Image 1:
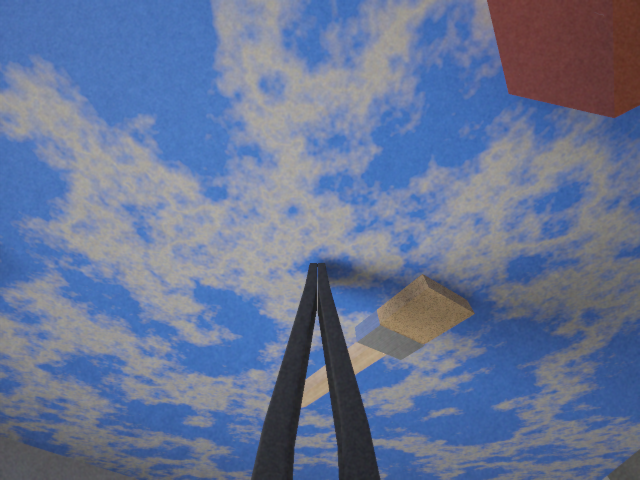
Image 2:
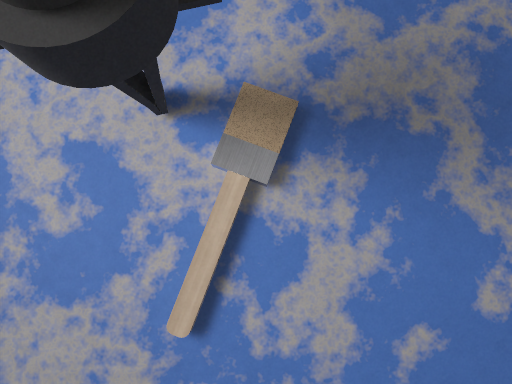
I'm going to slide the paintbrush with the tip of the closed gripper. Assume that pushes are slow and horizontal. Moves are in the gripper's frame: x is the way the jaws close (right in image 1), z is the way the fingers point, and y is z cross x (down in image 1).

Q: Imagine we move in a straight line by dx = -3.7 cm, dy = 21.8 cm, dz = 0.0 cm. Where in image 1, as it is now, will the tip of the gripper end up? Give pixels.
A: [283, 413]

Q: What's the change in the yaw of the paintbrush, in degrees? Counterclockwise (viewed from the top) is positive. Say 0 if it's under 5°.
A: 0

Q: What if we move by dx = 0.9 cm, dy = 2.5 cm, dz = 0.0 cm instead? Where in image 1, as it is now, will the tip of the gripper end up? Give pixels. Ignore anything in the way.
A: [329, 302]

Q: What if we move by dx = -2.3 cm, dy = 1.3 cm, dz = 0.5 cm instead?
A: [283, 285]

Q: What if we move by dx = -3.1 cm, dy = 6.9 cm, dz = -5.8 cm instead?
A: [265, 423]

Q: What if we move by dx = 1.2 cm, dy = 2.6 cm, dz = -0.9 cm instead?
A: [335, 314]
